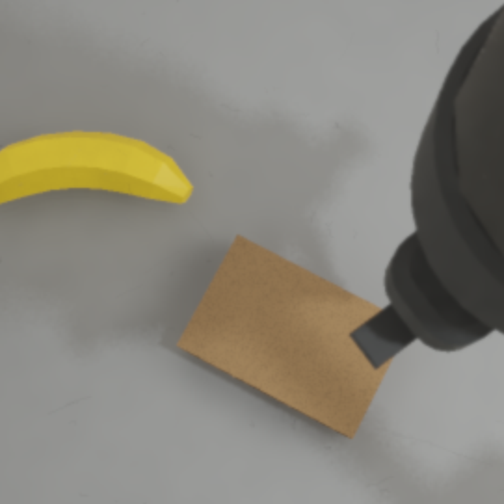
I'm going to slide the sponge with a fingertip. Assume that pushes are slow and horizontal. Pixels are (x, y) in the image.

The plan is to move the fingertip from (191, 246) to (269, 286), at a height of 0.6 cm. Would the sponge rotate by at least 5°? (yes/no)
yes
